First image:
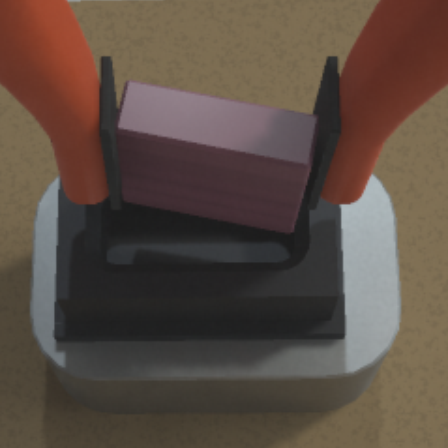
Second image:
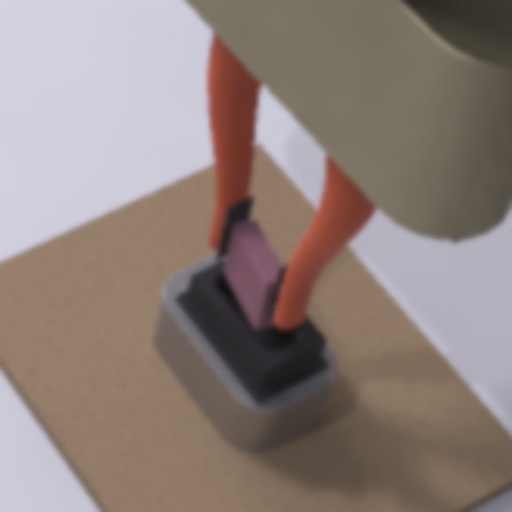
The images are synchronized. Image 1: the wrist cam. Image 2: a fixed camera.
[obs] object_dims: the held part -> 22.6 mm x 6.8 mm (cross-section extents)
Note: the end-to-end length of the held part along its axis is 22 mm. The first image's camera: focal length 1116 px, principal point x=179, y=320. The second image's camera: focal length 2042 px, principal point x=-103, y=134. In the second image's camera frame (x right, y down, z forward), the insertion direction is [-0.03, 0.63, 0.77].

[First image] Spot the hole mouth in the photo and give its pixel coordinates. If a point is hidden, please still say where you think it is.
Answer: x=196, y=221
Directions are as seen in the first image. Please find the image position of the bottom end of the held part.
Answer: x=211, y=195
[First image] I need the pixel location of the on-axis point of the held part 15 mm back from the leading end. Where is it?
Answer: x=215, y=147
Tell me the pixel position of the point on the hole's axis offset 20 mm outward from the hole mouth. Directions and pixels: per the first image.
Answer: x=192, y=158
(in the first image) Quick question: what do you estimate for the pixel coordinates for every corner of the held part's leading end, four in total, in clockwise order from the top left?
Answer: x=136, y=159, x=296, y=190, x=289, y=231, x=126, y=199
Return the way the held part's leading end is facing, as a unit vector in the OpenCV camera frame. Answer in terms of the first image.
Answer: [0.00, 0.27, 0.96]
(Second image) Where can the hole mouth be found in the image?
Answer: x=258, y=306
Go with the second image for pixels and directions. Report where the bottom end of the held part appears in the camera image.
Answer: x=249, y=298
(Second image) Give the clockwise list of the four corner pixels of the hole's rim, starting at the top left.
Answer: x=217, y=281, x=246, y=267, x=300, y=333, x=271, y=348
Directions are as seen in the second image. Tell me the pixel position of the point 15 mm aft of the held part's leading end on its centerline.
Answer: x=257, y=265
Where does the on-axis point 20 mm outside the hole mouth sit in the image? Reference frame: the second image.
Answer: x=270, y=265
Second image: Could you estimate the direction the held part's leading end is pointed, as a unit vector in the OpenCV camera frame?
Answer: [-0.03, 0.67, 0.74]
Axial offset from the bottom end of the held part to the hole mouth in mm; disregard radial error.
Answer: 3.4 mm
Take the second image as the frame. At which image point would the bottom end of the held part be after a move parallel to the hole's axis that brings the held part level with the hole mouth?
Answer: x=247, y=305
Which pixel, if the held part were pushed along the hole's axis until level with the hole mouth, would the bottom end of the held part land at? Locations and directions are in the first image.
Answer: x=212, y=204
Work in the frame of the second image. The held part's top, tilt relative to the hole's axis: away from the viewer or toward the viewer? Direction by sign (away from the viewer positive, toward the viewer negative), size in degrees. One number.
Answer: 2
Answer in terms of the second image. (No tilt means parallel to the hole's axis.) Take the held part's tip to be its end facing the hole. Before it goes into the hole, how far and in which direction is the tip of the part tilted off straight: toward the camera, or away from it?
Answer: 2° toward the camera
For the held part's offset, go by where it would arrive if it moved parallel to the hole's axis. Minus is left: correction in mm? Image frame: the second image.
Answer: 3.1 mm
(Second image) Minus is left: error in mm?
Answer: -3.1 mm
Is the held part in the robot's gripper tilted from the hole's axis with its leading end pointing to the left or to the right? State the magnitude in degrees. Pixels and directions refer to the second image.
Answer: 1° right
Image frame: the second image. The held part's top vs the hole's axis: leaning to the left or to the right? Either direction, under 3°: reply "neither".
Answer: neither
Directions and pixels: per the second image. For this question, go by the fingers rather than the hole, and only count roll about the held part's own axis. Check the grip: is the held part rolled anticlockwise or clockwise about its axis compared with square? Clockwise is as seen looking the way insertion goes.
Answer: clockwise
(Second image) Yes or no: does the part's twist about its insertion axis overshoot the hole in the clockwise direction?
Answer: Yes
